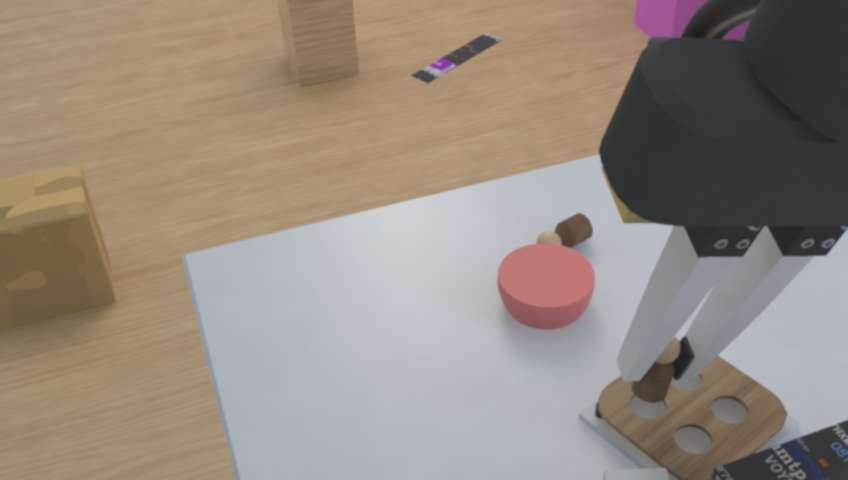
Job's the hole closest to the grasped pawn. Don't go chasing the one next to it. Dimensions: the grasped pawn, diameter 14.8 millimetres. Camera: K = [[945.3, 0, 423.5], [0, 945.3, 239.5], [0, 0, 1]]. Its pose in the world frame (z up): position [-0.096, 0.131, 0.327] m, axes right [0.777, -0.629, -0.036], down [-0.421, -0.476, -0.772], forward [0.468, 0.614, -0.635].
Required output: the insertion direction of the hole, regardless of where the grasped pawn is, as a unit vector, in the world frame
[0.00, 0.00, -1.00]
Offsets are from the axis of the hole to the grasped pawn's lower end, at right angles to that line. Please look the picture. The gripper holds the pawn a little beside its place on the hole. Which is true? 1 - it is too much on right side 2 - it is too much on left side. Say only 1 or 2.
2
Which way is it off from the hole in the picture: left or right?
Left
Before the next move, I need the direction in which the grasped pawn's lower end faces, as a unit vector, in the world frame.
[-0.13, 0.04, -0.99]
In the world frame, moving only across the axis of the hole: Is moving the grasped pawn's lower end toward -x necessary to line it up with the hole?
no
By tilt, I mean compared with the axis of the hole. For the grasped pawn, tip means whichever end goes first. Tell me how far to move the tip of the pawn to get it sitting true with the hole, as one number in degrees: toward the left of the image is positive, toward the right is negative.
-6°
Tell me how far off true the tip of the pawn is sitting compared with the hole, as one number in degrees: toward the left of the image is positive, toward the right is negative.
6°
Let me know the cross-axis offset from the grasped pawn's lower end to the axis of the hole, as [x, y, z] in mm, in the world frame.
[2.5, 0.7, 0.0]
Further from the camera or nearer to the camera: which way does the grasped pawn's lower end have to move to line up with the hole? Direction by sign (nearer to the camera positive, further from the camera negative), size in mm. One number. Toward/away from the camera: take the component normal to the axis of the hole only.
-2.5
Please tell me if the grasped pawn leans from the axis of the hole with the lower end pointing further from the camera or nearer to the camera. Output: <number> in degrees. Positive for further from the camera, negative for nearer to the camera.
-5
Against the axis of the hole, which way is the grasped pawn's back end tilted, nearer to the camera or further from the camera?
further
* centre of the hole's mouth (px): [648, 404]
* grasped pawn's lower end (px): [648, 390]
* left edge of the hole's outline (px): [629, 400]
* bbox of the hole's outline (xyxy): [629, 390, 666, 418]
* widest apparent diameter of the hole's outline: 37 px
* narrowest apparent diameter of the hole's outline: 27 px
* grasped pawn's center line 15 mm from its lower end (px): [657, 365]
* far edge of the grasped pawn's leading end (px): [650, 379]
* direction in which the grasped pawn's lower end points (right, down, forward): [-0.09, 0.80, 0.59]
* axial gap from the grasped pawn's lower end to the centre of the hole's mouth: 11.4 mm
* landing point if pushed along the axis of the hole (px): [645, 408]
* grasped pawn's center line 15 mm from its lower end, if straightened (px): [652, 366]
